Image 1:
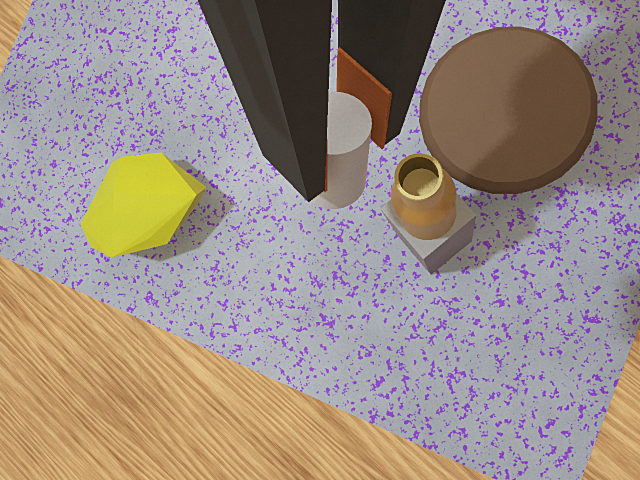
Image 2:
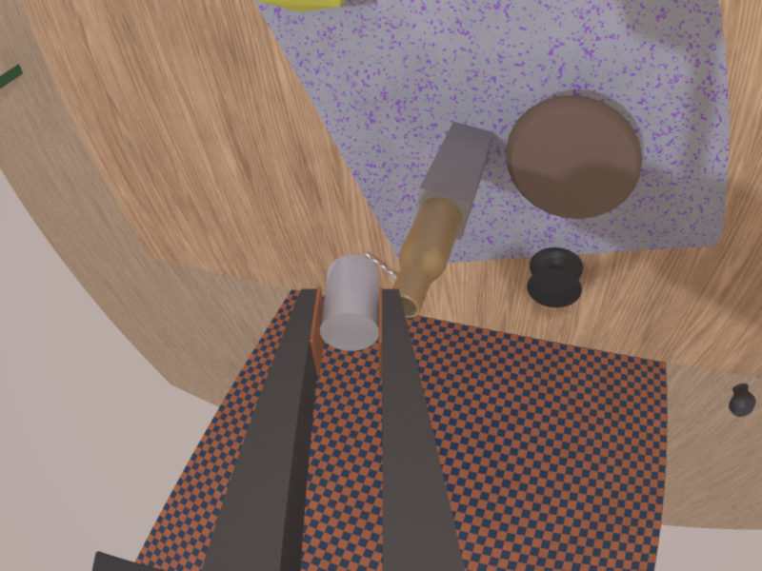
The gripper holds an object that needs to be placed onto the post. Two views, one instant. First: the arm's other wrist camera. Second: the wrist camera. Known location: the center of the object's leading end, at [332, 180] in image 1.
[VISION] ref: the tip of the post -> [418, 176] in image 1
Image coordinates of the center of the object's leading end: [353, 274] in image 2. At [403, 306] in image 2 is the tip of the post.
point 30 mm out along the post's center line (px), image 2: [374, 373]
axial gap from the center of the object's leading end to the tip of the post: 3 mm
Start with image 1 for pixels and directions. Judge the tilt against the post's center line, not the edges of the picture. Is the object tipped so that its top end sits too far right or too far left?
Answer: right
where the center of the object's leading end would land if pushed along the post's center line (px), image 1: [334, 183]
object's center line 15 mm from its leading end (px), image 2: [351, 305]
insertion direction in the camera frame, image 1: [0.20, 0.13, 0.97]
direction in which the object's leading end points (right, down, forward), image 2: [0.00, -0.69, 0.72]
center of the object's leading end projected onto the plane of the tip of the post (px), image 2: [357, 267]
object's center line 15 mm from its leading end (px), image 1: [333, 149]
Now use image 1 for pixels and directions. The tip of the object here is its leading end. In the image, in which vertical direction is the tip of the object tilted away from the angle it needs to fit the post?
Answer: Down
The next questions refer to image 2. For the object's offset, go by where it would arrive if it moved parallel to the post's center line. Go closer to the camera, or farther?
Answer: Farther.
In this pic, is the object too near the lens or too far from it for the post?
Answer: Too near
